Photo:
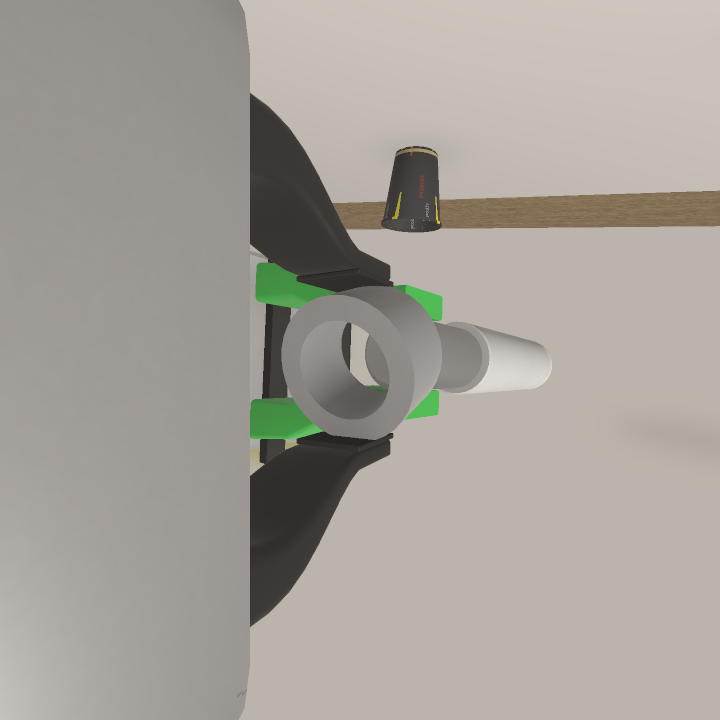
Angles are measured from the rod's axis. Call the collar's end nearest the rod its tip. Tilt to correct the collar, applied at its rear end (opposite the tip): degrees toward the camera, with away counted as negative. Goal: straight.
-10°
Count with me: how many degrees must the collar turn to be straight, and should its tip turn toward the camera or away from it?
10 degrees, toward the camera.
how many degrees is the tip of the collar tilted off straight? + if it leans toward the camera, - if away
-10°
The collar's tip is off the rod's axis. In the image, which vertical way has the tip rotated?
Up
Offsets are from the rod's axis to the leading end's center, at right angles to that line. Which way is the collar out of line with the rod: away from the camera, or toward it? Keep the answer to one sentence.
It is out of line toward the camera.
